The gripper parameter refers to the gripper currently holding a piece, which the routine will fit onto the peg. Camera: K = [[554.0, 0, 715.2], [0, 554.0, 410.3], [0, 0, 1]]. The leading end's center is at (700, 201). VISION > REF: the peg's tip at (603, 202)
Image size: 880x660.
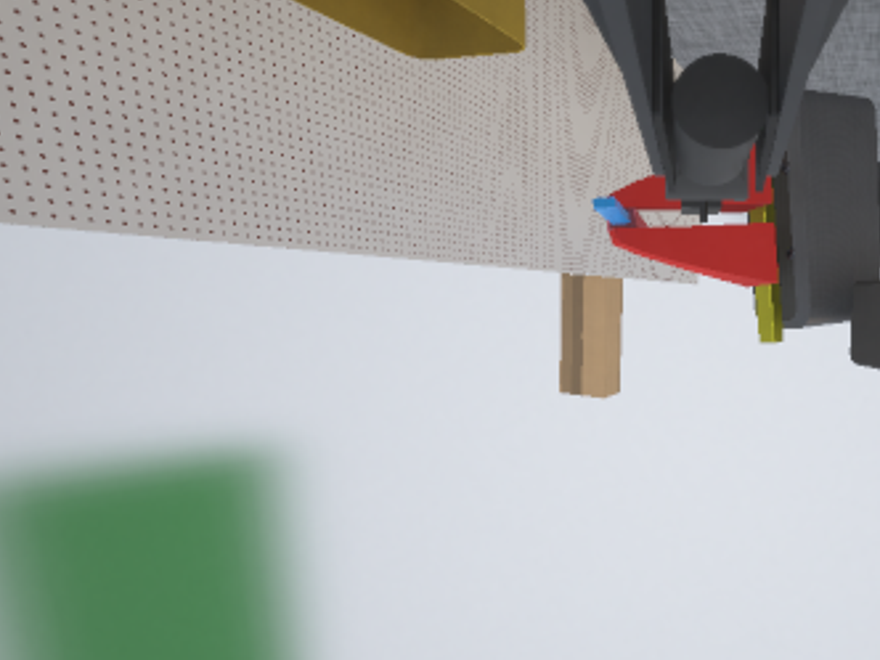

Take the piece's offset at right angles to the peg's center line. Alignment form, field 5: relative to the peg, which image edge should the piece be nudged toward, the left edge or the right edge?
Left edge
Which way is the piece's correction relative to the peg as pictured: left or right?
Left
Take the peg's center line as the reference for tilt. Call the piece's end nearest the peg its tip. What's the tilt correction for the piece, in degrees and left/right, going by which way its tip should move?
2° right
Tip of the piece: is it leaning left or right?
Left.
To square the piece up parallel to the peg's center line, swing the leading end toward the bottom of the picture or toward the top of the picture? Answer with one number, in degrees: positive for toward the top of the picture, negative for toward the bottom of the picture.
-1
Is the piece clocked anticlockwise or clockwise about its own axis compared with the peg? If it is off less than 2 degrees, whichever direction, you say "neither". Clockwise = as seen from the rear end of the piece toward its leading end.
Clockwise
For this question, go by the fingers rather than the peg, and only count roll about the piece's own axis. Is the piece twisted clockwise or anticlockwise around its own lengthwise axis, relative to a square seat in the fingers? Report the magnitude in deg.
0 degrees
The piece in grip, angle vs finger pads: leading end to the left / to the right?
Left
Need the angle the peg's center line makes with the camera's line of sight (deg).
14 degrees
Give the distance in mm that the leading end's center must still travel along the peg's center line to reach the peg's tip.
Can't tell exactly from nearly end-on: about 0 to 15 mm. A look from the side would help.
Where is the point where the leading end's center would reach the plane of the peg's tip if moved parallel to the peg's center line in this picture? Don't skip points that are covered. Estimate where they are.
(700, 202)
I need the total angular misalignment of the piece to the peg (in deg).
3 degrees
